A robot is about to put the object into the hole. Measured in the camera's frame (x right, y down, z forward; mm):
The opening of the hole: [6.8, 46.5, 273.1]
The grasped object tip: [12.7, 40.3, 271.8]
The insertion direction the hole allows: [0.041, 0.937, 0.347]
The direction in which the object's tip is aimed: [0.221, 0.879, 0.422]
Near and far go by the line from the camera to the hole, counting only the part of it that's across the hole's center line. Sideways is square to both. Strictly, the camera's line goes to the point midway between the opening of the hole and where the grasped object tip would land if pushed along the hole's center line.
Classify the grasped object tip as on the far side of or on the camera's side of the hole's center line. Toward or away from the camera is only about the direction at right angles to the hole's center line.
far side
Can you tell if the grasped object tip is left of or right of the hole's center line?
right
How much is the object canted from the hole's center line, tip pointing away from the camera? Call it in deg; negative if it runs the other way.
5.5
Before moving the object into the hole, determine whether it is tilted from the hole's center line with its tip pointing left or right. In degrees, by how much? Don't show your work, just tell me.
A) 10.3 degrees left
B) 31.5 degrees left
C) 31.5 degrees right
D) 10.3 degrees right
D
